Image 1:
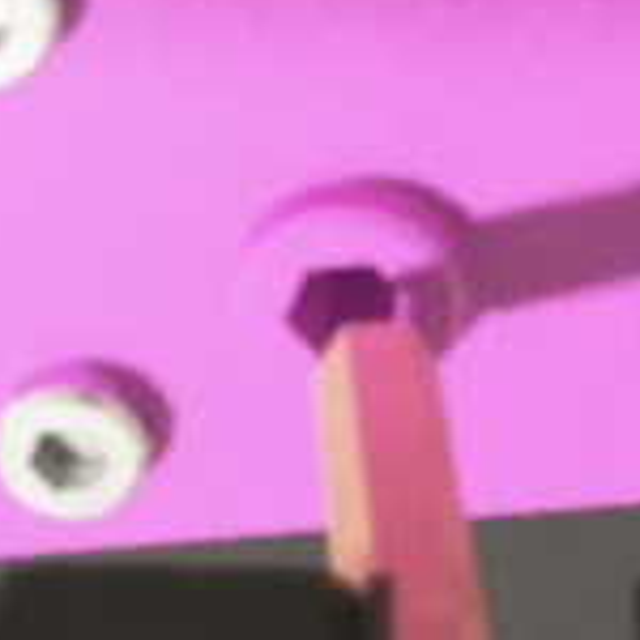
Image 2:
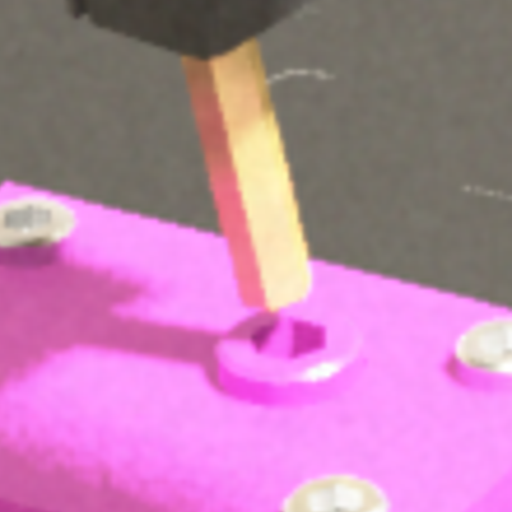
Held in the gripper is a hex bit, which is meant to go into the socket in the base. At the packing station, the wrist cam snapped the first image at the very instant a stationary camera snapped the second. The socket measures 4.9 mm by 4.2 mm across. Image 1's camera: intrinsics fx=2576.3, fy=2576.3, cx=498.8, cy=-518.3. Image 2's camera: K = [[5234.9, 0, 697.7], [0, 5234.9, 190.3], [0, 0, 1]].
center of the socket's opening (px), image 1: (348, 314)
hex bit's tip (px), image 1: (375, 367)
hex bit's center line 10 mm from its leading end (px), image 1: (404, 571)
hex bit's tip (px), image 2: (277, 297)
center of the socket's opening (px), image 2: (289, 338)
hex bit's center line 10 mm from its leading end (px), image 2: (240, 140)
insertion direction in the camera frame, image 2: [0.03, 0.87, 0.49]
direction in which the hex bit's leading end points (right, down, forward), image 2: [0.17, 0.89, 0.43]
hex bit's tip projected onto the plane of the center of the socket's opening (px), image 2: (280, 329)
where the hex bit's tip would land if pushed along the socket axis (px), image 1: (379, 326)
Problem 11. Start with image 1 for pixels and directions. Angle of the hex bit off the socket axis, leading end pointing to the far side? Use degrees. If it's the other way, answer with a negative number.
2.7
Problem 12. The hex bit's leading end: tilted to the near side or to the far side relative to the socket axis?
far side
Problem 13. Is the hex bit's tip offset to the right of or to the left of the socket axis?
right
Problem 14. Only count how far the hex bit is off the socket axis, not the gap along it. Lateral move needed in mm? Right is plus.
-1.1 mm
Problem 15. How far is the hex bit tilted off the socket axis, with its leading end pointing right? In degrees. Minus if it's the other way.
-8.5
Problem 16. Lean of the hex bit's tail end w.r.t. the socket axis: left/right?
right
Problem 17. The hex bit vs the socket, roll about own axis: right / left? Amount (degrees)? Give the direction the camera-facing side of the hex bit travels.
right, 7.5 deg
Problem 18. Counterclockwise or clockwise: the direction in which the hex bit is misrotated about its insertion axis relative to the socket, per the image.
clockwise
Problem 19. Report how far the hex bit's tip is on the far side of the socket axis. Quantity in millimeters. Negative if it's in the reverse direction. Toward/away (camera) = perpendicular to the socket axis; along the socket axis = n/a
0.4
